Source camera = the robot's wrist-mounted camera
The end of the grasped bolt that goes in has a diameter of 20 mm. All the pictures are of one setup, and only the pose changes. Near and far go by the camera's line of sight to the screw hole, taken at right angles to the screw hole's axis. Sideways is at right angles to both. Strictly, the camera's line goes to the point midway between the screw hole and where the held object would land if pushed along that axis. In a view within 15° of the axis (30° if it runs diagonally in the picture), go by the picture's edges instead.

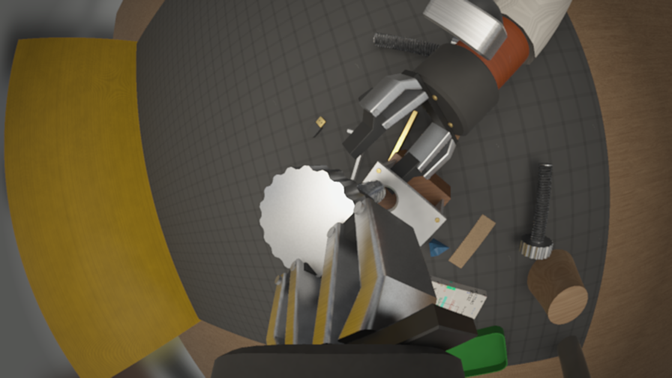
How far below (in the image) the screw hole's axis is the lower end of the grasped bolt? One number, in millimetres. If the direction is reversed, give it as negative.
-6
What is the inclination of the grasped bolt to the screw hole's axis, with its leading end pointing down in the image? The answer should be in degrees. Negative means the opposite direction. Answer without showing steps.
5.6
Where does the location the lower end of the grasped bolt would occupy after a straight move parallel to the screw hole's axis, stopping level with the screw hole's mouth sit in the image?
(375, 190)
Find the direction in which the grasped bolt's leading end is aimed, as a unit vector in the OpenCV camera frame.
[0.40, -0.11, 0.91]

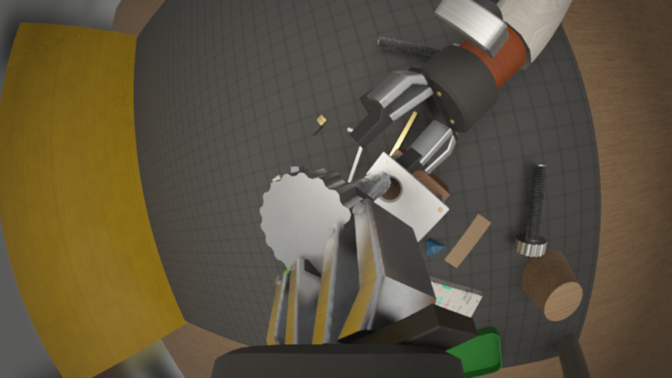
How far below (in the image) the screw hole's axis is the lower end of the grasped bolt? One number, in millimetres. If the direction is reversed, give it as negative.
-7
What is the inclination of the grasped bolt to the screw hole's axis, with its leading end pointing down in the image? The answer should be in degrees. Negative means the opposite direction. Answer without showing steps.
-3.1
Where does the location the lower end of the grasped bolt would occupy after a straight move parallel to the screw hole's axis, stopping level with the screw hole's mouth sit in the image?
(381, 180)
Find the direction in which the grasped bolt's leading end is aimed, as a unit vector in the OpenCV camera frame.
[0.44, -0.20, 0.88]

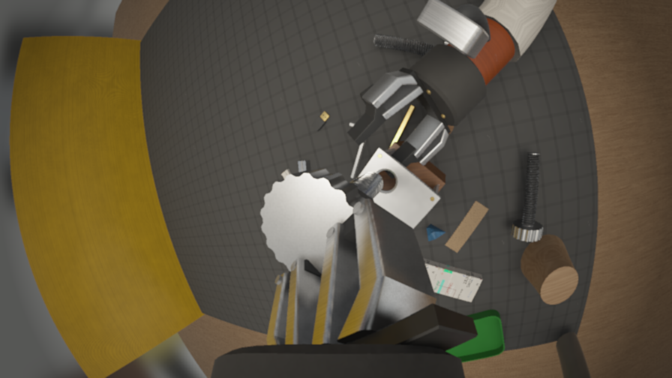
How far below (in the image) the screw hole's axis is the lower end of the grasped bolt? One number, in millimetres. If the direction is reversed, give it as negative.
-3
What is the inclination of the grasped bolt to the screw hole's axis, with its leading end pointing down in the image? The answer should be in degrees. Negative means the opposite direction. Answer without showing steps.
1.2
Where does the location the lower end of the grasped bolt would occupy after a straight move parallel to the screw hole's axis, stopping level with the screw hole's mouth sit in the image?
(381, 177)
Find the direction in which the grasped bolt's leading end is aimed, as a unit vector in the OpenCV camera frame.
[0.38, -0.19, 0.91]

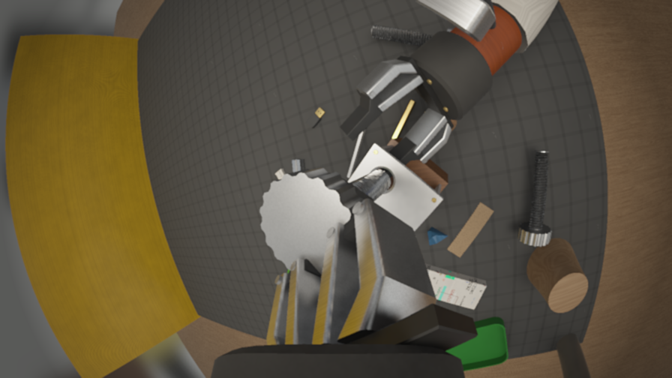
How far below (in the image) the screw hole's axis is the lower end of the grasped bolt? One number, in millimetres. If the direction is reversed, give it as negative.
0
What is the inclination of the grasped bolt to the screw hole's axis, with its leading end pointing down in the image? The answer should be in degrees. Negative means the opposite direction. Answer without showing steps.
0.0
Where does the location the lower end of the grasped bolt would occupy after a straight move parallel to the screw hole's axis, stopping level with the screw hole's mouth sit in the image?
(381, 180)
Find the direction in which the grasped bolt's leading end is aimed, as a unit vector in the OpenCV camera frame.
[0.44, -0.20, 0.88]

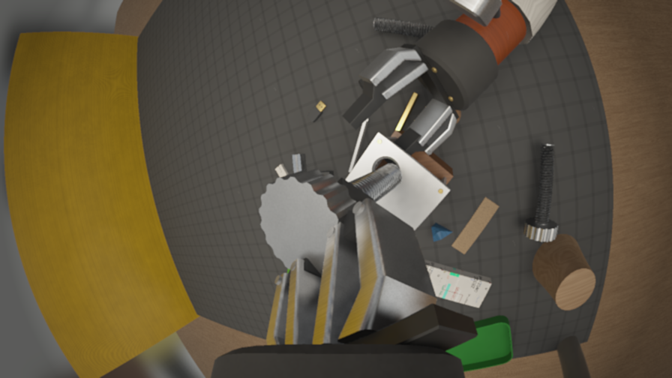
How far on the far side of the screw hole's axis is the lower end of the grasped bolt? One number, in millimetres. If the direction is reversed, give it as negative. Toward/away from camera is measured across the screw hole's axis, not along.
-3
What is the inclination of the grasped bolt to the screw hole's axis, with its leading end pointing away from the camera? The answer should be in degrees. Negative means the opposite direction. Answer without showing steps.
-7.8
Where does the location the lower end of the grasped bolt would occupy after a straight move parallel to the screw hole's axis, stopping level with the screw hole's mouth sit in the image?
(391, 175)
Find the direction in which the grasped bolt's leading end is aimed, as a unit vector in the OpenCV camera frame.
[0.54, -0.25, 0.80]

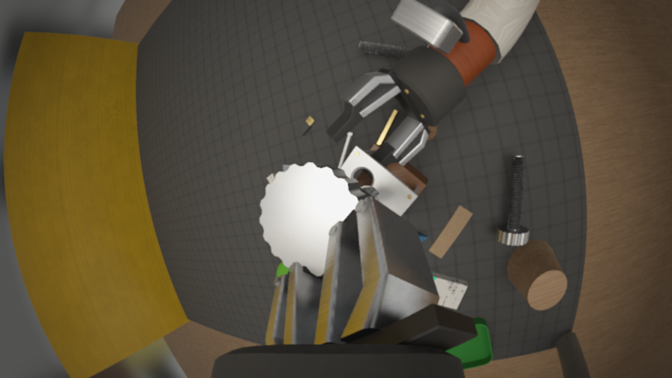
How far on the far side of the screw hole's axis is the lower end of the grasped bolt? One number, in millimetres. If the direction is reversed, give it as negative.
-7
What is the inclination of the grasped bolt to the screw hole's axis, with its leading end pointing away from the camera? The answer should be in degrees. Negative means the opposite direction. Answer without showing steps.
5.6
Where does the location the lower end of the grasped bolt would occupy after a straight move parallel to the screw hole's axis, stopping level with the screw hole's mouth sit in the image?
(376, 192)
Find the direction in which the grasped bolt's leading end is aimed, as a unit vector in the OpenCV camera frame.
[0.35, -0.05, 0.93]
